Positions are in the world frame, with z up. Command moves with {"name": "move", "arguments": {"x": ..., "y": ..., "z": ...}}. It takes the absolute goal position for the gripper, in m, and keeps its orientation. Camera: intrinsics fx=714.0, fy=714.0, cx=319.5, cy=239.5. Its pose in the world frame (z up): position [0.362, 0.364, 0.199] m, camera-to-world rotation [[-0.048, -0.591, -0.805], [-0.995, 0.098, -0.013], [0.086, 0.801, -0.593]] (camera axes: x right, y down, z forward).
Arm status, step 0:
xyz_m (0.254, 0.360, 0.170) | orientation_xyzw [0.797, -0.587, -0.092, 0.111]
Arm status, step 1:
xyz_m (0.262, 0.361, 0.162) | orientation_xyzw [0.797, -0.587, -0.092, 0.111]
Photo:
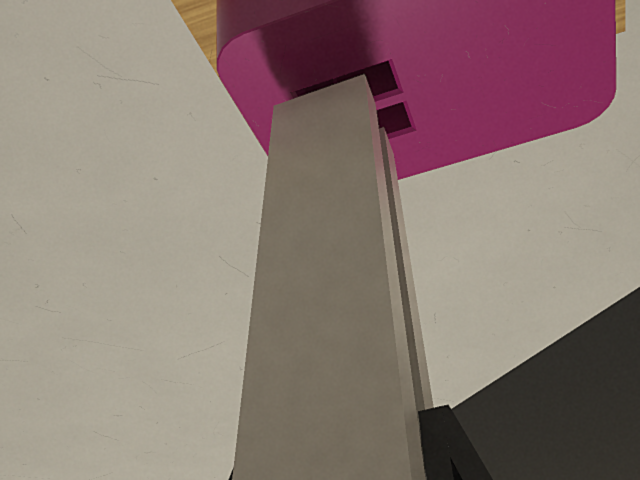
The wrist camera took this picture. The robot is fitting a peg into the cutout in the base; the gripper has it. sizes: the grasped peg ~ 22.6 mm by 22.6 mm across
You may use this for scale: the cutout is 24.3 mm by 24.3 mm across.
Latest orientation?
[0.797, -0.587, -0.092, 0.111]

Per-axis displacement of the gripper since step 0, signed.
(0.008, 0.001, -0.008)

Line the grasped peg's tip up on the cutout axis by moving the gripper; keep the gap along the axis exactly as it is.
{"name": "move", "arguments": {"x": 0.256, "y": 0.355, "z": 0.162}}

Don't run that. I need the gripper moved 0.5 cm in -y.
{"name": "move", "arguments": {"x": 0.262, "y": 0.356, "z": 0.162}}
